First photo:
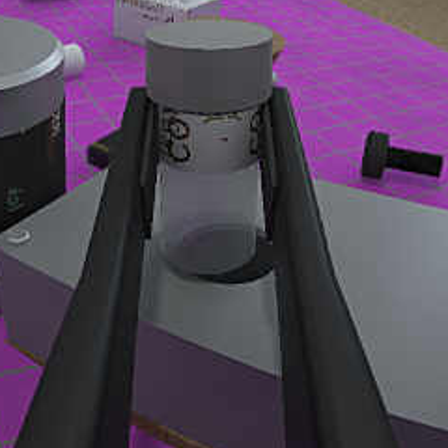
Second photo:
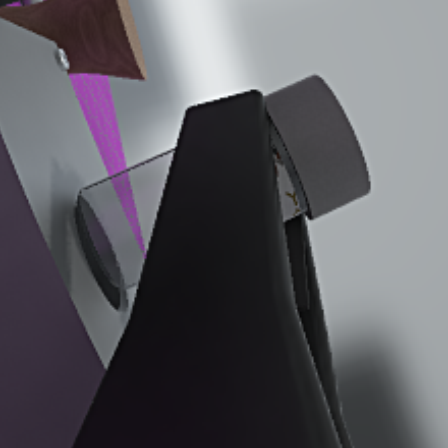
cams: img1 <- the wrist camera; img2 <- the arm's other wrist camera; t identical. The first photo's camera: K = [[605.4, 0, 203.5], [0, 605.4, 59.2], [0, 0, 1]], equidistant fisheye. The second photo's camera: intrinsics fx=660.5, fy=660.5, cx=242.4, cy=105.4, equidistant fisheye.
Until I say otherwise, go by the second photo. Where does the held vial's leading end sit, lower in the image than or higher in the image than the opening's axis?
higher
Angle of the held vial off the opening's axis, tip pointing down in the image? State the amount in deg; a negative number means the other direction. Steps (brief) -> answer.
Tip at (99, 241)
30 mm back along its center line: (247, 176)
If it were straight, that would be at (249, 180)
The difference has a component of 4.2 px up in the image
At about 5.46 px/mm, that's 4.2 / 5.46 = 0.8 mm
Its rear end leans asin(0.8 / 30) = 2° that way, so its tip points down in the image
Answer: 2
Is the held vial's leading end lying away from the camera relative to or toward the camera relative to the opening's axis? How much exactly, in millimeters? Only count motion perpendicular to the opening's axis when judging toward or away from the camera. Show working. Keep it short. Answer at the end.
The second photo: tip at (99, 241), opening at (101, 255)
The first photo: tip at (208, 250), opening at (229, 251)
Let g be the gap along the axis, d the offset away from the second photo's camera, and s the offset downward in the second photo
s ≈ -2.8 mm
In the second photo it looks 0.5 mm out along the axis: 0.97 g + 0.23 d = 0.5
In the first photo it looks -4.8 mm across the axis (right is positive): 0.58 d + 0.81 s = -4.8
Solving: g = 1.6 mm, d = -4.4 mm
Answer: toward, 4.4 mm
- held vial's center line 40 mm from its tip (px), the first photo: (209, 77)
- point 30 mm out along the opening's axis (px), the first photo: (232, 131)
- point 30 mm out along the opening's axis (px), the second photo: (246, 197)
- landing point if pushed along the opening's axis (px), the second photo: (91, 244)
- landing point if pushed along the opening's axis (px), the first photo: (208, 255)
